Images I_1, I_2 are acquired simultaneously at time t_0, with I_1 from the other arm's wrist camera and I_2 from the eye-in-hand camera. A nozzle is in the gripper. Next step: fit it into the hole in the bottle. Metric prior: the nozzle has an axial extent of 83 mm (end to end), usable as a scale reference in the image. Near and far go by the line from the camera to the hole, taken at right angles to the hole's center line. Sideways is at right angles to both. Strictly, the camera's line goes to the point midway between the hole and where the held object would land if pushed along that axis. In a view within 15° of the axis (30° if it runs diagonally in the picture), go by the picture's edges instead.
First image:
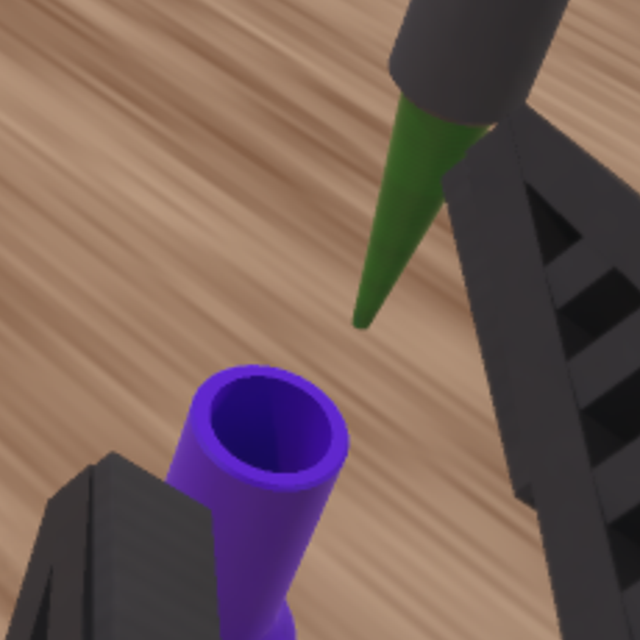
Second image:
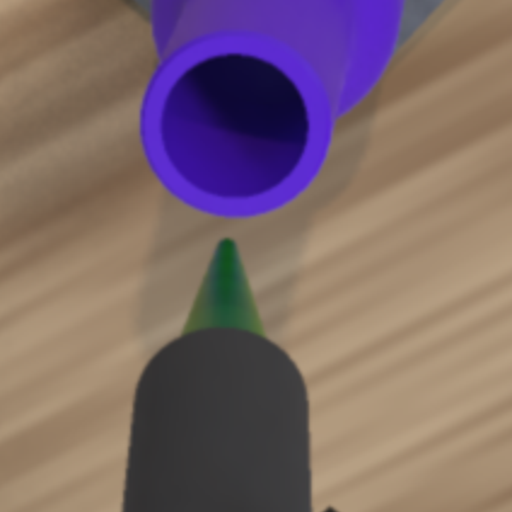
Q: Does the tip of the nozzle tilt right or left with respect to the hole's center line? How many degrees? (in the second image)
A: 6° left

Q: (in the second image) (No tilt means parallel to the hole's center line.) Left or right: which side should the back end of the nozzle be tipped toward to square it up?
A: Left

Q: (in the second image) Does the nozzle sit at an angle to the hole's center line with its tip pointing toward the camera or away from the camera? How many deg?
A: 1° toward

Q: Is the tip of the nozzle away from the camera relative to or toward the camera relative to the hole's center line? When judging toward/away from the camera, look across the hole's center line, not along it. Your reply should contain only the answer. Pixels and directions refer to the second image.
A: Away

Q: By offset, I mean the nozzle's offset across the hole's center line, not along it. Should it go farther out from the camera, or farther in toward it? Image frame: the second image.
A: Farther in toward the camera, 5.0 mm.
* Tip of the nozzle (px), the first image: [360, 324]
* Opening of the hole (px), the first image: [270, 423]
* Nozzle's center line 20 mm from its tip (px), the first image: [430, 148]
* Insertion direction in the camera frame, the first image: [-0.18, 0.69, 0.70]
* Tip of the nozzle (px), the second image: [226, 248]
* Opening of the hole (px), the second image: [234, 126]
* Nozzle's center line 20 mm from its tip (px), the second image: [222, 362]
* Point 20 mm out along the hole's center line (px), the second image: [204, 210]
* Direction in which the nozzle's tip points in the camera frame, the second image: [0.12, -0.52, 0.85]
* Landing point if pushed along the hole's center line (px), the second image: [244, 193]
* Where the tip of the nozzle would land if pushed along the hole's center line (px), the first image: [322, 414]
